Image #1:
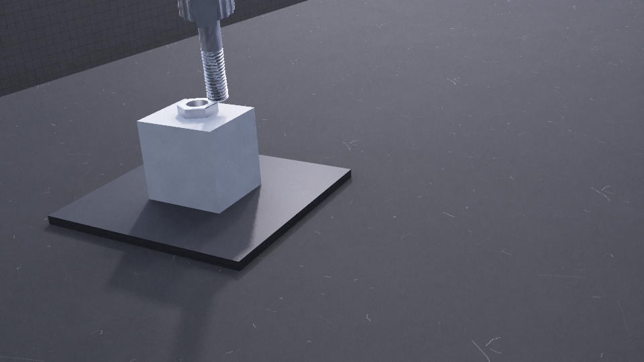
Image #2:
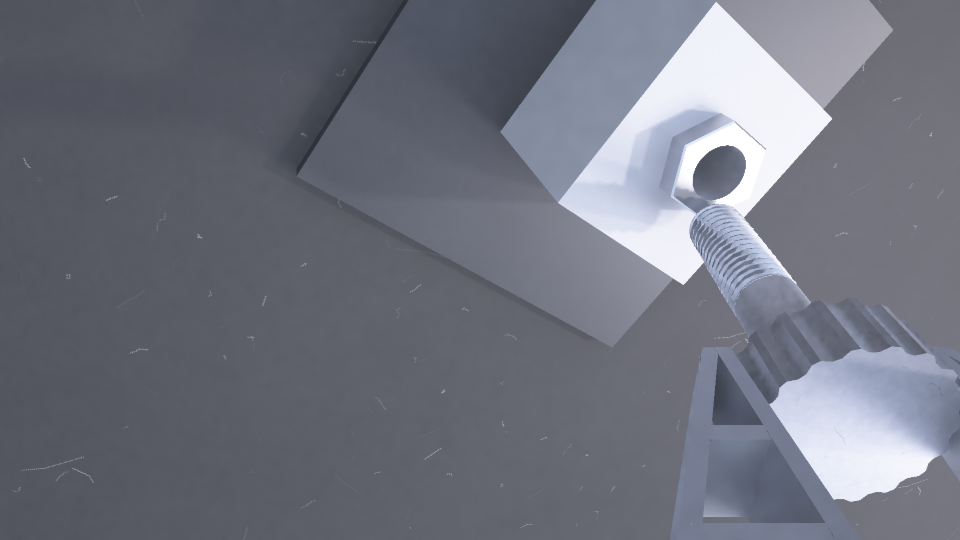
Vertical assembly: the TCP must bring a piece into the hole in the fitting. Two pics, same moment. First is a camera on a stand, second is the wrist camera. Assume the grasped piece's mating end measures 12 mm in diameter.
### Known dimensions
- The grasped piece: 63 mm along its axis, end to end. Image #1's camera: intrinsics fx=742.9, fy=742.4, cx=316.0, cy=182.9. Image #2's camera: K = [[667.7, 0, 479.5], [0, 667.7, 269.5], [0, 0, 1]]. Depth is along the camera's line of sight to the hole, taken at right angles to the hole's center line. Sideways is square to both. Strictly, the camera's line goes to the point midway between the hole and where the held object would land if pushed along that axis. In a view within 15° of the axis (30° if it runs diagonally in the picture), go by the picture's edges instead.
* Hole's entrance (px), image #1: x=197, y=103
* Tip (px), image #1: x=217, y=97
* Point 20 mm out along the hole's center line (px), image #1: x=192, y=68
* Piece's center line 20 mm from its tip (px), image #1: x=213, y=65
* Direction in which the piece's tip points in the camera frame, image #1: [0.03, 0.79, 0.61]
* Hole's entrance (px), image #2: x=719, y=173
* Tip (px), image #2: x=715, y=226
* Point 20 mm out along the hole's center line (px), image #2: x=776, y=212
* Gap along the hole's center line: 2.2 mm
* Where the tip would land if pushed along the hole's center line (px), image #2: x=709, y=222
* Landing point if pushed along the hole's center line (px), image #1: x=218, y=101

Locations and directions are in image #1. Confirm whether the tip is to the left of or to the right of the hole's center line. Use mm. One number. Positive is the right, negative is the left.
11.8

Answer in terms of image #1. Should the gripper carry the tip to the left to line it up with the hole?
Yes

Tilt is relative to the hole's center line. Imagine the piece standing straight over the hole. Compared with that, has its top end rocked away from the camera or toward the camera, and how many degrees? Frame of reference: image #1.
Toward the camera, 14 degrees.

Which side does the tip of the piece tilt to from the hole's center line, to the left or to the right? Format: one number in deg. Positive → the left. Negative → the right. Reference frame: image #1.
-1

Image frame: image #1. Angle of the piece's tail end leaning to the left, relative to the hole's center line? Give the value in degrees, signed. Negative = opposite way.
1

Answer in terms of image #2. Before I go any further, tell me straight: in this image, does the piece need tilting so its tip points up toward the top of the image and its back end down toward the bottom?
No

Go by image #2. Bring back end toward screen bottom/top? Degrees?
Toward screen top, 8°

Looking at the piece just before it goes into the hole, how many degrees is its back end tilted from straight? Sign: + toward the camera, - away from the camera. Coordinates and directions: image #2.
+11°
